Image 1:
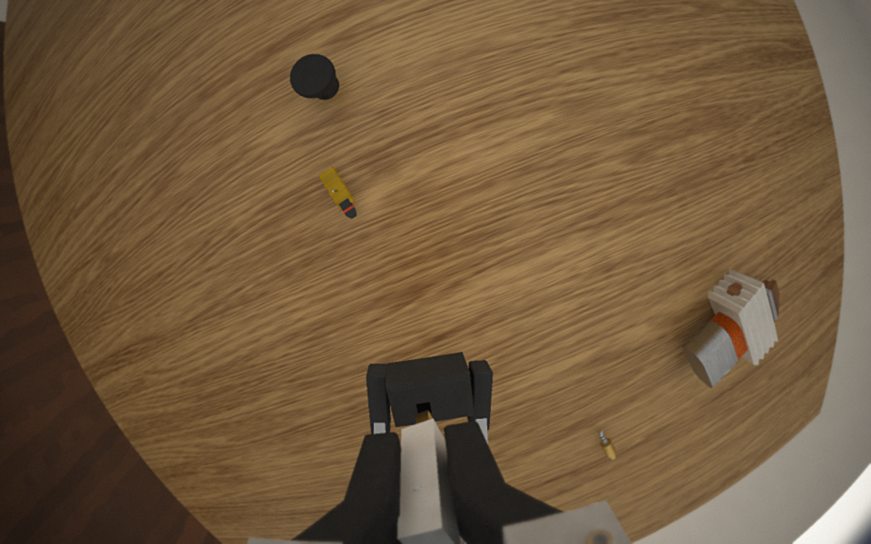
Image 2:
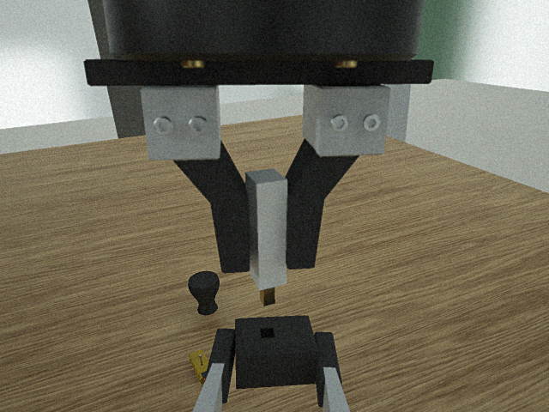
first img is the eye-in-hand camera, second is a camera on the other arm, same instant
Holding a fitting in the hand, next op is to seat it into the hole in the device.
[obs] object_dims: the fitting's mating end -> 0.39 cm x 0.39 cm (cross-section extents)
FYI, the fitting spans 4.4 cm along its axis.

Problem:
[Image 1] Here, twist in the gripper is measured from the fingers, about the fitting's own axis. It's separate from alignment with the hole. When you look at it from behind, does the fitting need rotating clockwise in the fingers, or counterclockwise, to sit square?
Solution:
clockwise
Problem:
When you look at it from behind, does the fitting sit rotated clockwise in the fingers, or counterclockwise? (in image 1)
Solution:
counterclockwise
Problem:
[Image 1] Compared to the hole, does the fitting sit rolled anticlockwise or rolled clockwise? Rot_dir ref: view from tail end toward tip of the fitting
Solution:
anticlockwise
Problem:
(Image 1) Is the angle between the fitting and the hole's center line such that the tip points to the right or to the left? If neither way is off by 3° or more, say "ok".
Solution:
ok
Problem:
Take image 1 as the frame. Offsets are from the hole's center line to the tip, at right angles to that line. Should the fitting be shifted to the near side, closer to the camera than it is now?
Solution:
No
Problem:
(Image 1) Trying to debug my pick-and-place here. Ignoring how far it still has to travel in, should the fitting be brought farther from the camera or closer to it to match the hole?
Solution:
Farther
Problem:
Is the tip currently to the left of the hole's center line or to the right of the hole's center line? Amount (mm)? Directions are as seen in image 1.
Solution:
0.1 mm left
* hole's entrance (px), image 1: (423, 408)
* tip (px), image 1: (424, 416)
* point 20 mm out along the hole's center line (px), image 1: (428, 450)
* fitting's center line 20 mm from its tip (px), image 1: (426, 465)
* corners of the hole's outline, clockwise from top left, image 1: (415, 403), (429, 401), (431, 412), (418, 415)
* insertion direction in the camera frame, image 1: [-0.09, -0.25, 0.96]
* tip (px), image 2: (267, 301)
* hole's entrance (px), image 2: (267, 332)
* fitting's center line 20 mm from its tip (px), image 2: (266, 248)
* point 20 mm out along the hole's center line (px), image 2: (269, 282)
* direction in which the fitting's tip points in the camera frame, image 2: [0.00, 0.91, 0.41]
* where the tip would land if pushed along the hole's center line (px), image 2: (266, 324)
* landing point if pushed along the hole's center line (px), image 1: (422, 398)
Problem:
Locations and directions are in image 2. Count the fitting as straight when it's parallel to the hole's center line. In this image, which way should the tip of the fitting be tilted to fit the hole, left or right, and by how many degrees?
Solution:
Left, 2 degrees
